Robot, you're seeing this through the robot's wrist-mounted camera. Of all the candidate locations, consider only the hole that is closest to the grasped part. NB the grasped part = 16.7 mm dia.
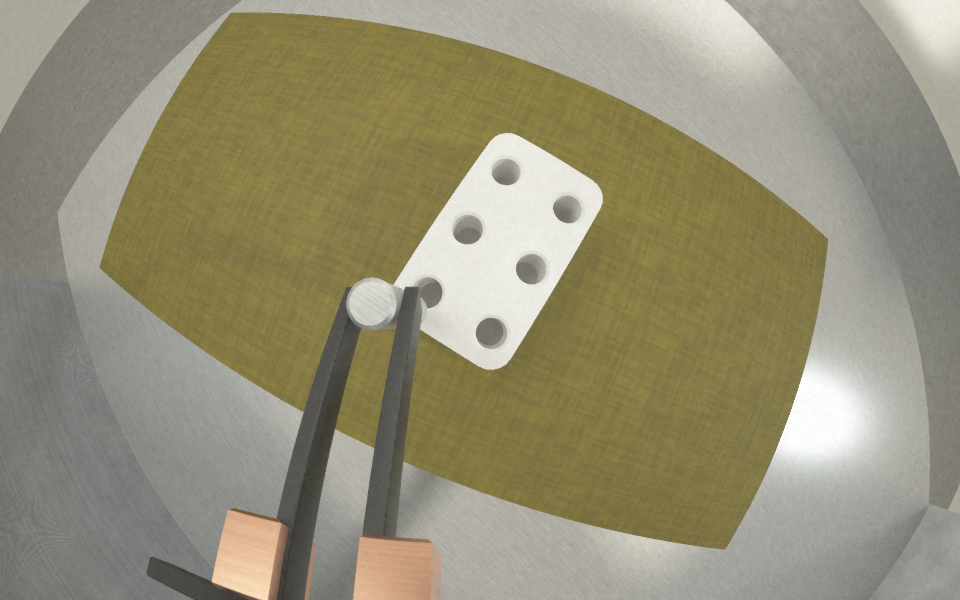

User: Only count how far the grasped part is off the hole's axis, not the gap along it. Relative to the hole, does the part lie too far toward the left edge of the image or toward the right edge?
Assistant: It lies too far toward the left edge.
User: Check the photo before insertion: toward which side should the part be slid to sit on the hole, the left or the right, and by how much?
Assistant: The right, 6 mm
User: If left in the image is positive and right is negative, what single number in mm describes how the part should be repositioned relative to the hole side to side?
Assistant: -6 mm
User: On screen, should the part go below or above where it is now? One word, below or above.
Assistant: above
